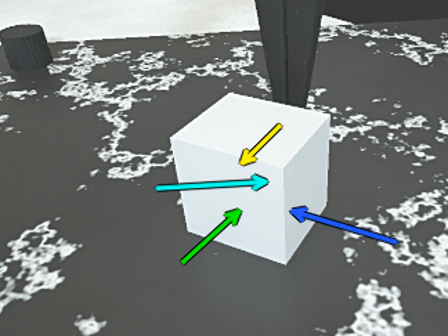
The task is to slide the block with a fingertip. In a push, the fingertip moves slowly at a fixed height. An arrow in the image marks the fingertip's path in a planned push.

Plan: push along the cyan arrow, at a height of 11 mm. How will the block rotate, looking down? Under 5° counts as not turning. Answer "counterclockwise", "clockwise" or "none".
clockwise
